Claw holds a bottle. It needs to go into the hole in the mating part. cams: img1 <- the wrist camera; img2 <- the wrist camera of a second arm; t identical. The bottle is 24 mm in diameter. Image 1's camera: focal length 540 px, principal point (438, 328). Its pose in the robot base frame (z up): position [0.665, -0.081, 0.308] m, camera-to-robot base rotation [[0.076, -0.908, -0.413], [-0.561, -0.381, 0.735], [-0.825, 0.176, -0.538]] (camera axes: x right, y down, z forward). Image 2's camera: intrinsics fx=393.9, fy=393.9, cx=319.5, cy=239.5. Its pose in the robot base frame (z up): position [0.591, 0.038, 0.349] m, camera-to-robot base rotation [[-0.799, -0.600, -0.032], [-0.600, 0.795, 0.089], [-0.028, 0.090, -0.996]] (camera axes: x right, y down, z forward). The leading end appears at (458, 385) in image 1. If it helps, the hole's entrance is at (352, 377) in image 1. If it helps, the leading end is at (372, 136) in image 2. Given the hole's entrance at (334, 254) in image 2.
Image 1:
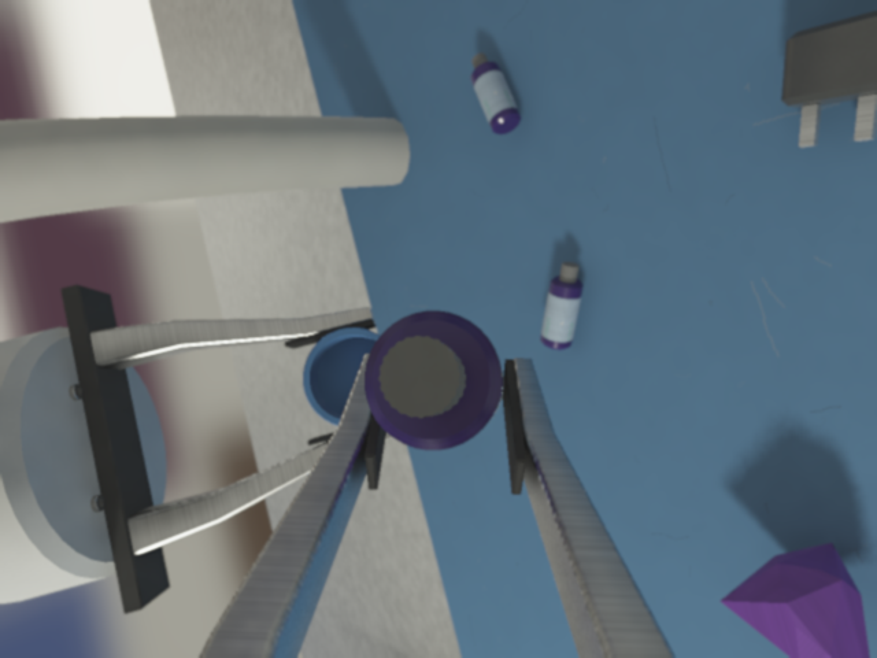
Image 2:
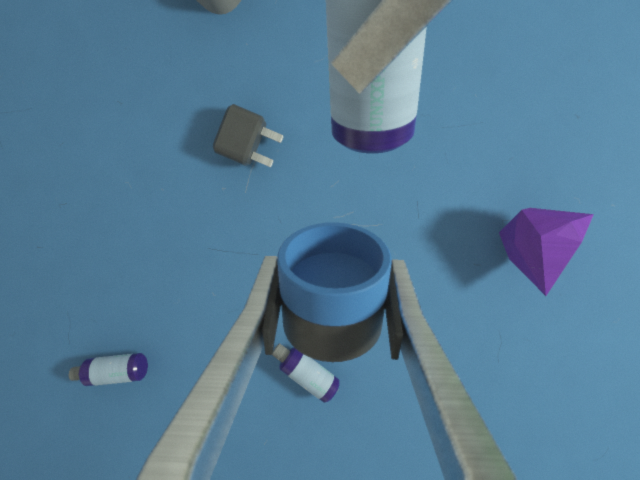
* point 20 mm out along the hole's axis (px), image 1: (339, 376)
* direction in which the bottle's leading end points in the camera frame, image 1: [0.12, 0.12, 0.98]
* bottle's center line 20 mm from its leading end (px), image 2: (374, 66)
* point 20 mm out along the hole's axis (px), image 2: (336, 188)
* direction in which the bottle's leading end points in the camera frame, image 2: [0.06, 0.73, 0.68]
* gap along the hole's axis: 21 mm
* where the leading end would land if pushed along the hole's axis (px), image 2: (367, 196)
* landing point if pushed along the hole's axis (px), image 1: (456, 384)
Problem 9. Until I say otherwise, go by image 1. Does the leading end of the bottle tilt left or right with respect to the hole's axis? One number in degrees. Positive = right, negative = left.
6.2
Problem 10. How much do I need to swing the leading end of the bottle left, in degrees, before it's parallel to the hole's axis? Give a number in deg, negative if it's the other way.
6.2
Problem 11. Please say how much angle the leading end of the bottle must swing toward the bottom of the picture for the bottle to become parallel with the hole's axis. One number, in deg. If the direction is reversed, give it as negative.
-1.7
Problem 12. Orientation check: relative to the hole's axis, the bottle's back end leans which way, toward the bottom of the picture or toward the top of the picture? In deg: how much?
up, 1.7 deg
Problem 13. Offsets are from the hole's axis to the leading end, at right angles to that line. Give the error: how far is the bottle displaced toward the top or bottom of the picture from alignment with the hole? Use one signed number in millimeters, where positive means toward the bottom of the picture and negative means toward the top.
+2 mm
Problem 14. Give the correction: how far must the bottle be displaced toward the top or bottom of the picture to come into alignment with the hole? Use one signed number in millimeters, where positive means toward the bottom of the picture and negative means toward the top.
-2 mm
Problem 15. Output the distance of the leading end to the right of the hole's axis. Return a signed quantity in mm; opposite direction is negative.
32
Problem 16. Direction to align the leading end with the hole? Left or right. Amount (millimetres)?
left, 32 mm
